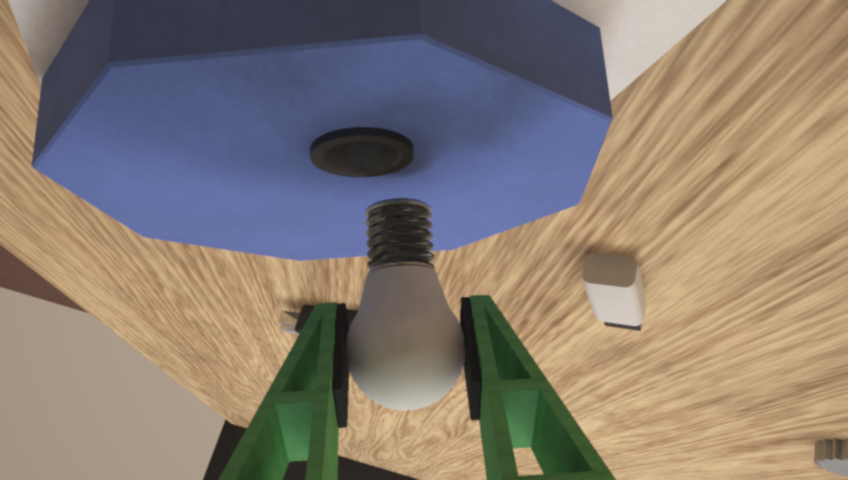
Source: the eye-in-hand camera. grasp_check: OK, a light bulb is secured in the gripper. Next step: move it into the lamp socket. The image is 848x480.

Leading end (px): (398, 208)
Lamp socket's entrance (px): (362, 158)
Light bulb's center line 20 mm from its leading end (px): (404, 320)
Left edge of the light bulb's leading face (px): (365, 209)
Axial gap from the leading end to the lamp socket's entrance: 6 mm
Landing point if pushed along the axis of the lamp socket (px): (396, 179)
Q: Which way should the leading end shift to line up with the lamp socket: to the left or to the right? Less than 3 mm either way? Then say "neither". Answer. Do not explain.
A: Left
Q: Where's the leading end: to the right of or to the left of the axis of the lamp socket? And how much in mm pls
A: 6 mm right
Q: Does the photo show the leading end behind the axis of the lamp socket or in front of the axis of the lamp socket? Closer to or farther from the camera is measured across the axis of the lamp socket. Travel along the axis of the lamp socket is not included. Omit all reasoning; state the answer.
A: Behind
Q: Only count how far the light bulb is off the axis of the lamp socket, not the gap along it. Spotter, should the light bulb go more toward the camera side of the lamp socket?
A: Yes
